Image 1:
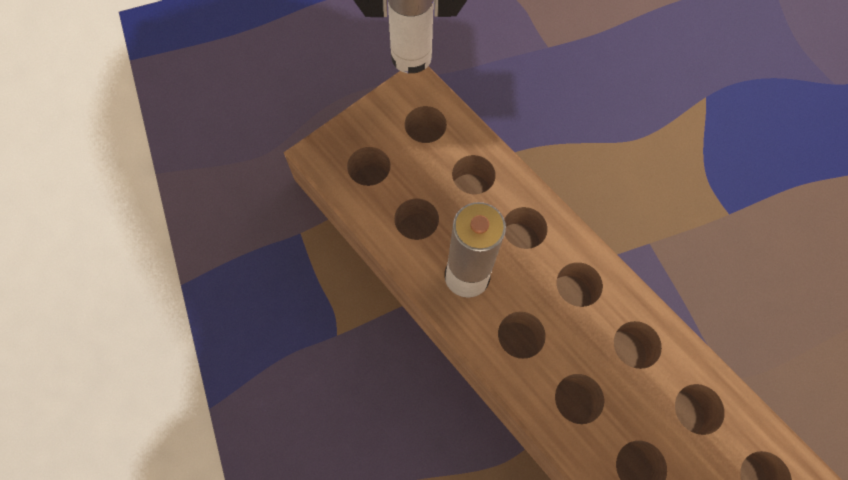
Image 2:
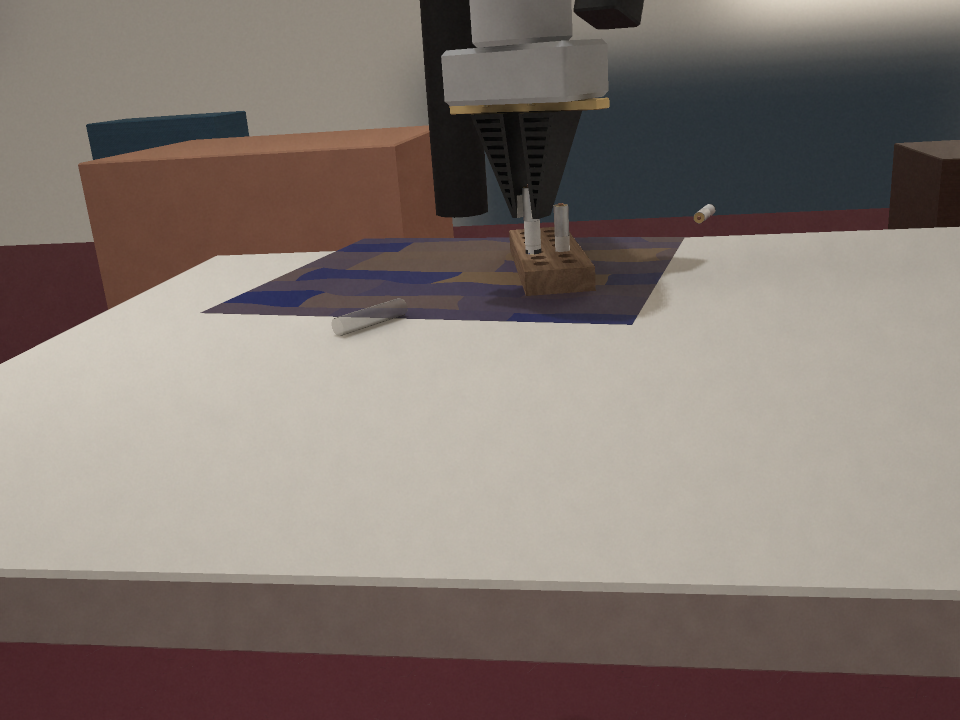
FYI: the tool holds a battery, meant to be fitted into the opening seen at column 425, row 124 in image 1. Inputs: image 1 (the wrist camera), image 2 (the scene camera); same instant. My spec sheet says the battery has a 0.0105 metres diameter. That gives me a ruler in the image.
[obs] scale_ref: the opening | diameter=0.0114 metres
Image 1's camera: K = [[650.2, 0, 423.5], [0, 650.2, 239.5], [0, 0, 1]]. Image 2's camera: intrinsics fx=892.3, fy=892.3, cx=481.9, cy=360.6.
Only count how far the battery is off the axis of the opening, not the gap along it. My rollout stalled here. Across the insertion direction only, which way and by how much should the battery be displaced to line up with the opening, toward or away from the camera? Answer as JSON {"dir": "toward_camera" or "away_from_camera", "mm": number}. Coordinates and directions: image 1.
{"dir": "toward_camera", "mm": 13.8}
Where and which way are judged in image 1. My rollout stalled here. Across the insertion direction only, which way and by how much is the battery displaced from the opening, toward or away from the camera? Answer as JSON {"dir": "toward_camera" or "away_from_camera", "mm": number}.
{"dir": "away_from_camera", "mm": 13.8}
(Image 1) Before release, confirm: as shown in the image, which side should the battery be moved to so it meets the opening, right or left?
Right
